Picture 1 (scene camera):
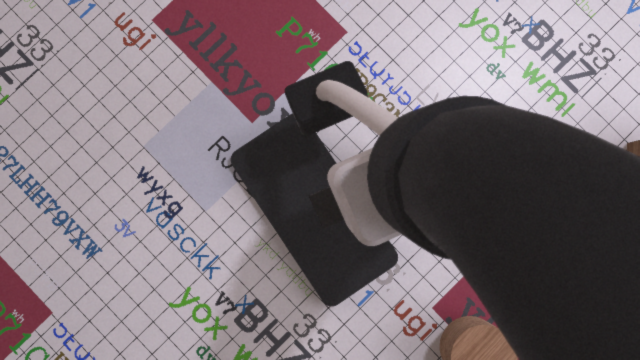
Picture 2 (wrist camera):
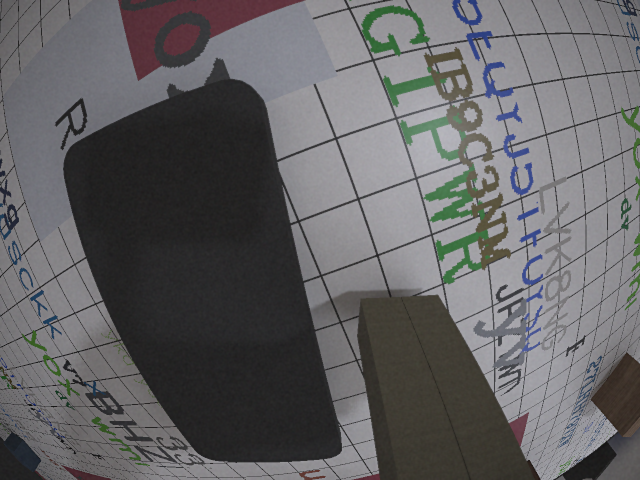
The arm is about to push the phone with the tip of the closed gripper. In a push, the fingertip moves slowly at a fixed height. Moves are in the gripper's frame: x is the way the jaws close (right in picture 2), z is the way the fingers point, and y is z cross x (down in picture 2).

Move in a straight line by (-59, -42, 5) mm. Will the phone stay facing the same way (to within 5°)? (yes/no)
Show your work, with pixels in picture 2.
The push goes from (396, 313) to (208, 190).
In picture 2, it goes mostly left.
The center of mass is at (208, 337).
The push's line passes above the center of mass.
Pushing left, above the center of mass, turns it counterclockwise.
Answer: no

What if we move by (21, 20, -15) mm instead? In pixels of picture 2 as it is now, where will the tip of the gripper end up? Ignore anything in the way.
(450, 375)

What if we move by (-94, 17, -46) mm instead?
(105, 431)
